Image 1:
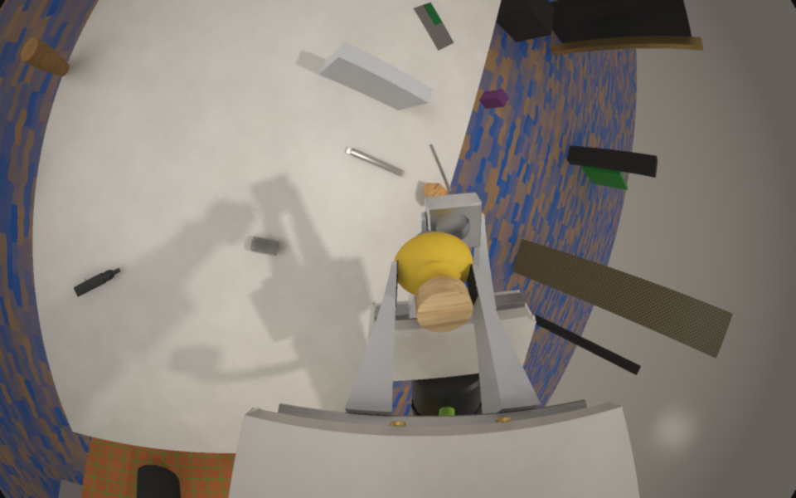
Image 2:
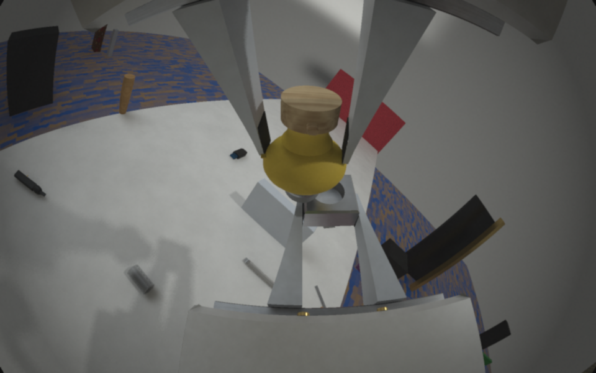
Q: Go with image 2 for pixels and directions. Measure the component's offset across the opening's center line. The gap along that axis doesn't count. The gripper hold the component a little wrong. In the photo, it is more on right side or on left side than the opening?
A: Left side
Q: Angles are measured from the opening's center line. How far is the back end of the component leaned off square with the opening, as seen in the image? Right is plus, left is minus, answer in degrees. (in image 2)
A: 1.8°
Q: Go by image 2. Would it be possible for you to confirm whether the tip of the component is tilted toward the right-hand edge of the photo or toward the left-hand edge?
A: It is tilted toward the left-hand edge.
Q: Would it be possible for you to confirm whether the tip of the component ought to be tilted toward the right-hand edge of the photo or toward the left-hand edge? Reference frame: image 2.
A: It ought to be tilted toward the right-hand edge.
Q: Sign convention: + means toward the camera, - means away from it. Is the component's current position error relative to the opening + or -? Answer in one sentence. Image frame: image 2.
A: The error is +.
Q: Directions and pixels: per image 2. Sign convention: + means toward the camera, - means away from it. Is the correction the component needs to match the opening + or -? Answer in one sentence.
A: The correction is -.
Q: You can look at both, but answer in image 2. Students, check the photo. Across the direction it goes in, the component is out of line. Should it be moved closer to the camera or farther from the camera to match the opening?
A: Farther
